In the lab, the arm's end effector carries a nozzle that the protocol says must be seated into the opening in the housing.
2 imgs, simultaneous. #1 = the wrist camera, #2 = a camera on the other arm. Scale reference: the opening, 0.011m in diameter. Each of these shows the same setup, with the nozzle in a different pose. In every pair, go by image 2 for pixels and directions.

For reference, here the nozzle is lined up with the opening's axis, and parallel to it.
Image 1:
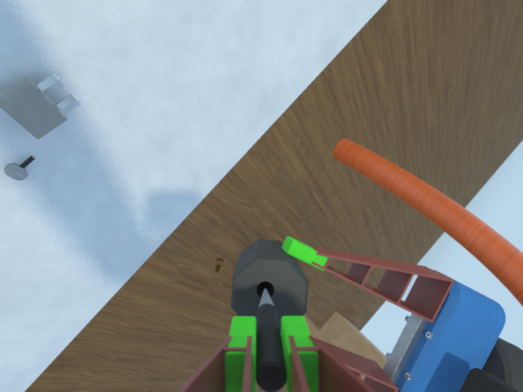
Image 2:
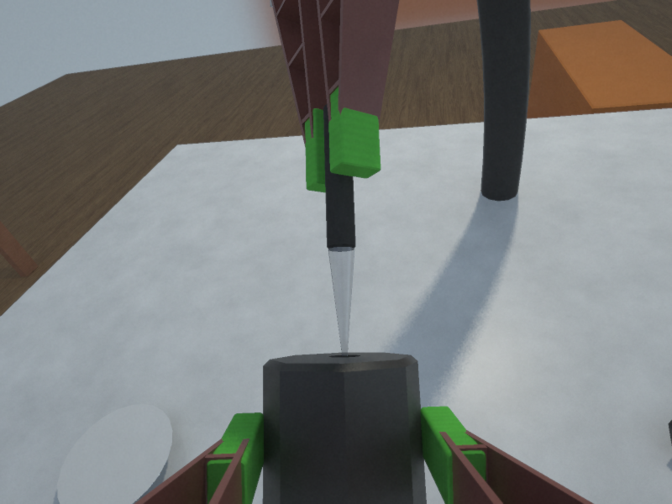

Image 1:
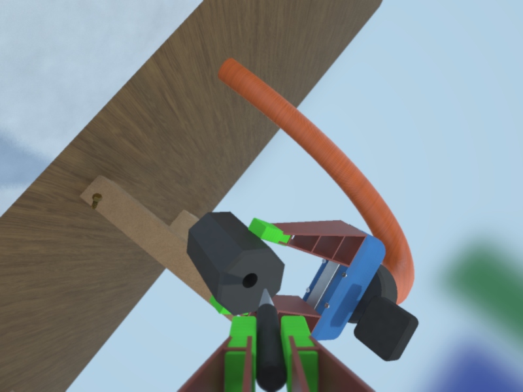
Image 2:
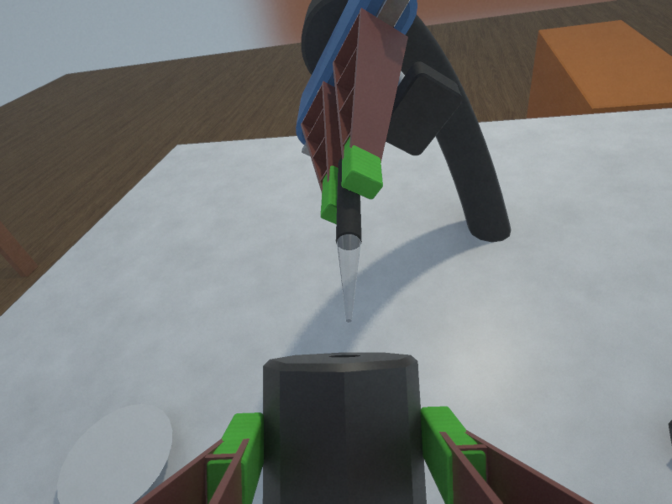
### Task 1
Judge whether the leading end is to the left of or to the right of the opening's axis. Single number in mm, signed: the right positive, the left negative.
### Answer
1.7

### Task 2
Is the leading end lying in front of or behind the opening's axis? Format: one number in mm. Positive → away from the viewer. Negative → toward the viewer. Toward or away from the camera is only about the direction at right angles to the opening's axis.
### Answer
-4.4
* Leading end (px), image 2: (348, 320)
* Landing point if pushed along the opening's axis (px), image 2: (350, 356)
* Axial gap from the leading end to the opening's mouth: 11.8 mm
